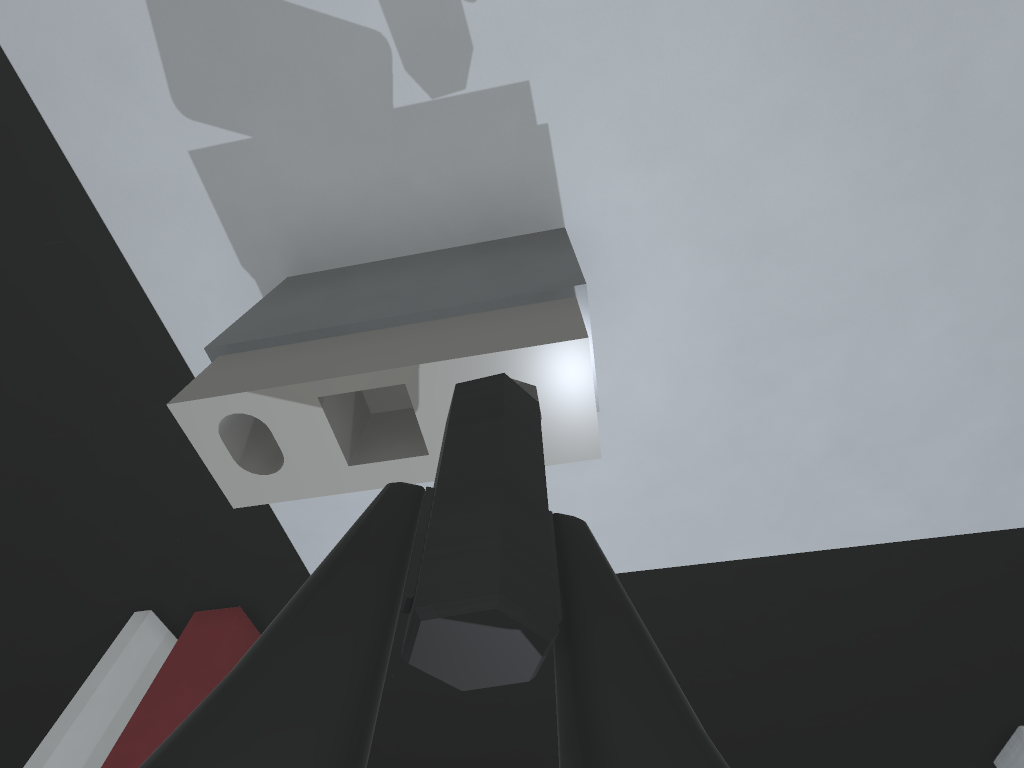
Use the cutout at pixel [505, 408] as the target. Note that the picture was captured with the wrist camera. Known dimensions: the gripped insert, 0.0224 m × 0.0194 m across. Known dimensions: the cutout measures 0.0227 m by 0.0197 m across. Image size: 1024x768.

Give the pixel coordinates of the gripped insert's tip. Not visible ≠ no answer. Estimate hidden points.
(492, 410)
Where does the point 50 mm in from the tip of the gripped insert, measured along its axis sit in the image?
(480, 603)
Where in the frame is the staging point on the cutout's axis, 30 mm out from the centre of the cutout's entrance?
(503, 479)
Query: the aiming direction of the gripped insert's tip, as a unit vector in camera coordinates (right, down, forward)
[0.00, -0.52, 0.86]
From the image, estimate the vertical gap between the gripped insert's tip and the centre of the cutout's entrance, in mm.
22.2 mm
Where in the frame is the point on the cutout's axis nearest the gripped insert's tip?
(504, 458)
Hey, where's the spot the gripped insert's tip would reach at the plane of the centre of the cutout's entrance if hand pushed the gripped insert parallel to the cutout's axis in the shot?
(494, 364)
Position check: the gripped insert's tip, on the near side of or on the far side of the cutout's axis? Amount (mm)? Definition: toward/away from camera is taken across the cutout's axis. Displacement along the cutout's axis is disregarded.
near side, 14.1 mm
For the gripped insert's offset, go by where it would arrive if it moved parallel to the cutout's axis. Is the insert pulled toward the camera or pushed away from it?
pulled
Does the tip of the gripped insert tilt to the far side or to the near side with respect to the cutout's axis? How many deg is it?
0°
